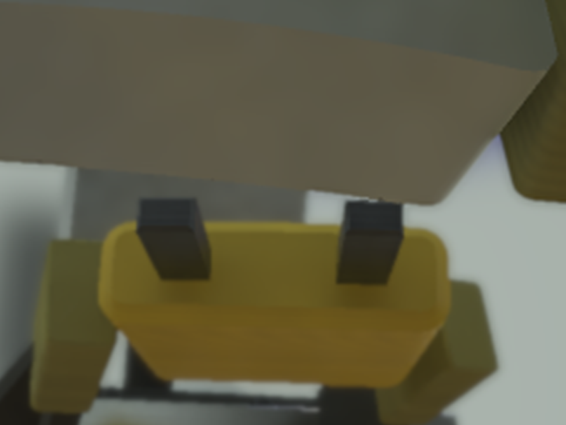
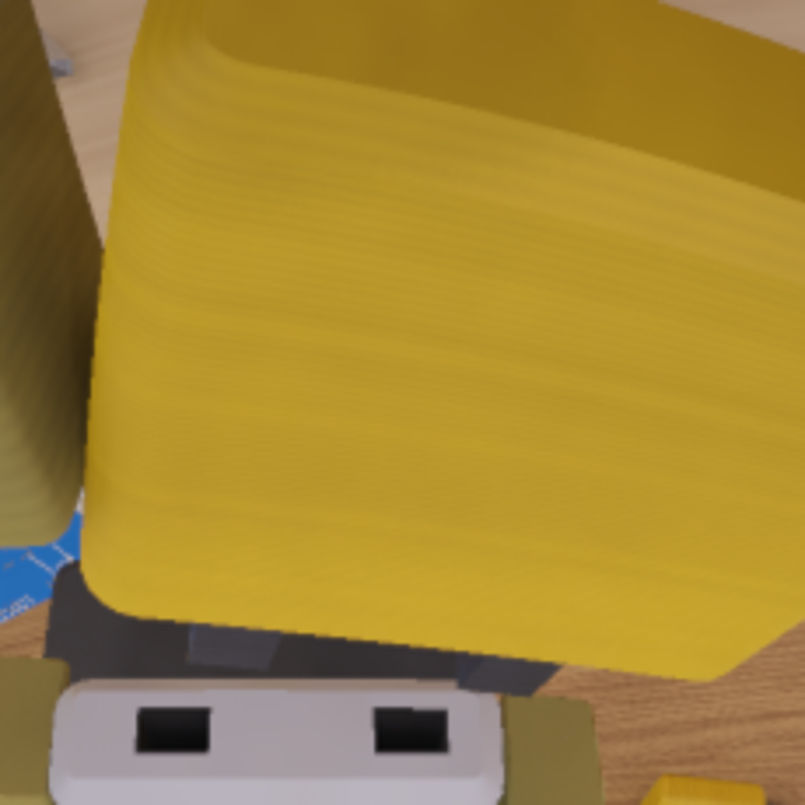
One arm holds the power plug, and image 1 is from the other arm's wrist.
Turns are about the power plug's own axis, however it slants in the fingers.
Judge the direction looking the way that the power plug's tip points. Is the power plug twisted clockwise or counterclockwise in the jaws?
counterclockwise
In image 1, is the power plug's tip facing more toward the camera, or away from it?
toward
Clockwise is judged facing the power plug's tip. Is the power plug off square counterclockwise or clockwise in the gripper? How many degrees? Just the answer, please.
clockwise, 3°
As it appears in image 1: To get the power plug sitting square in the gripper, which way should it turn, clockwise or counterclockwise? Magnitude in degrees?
counterclockwise, 3°
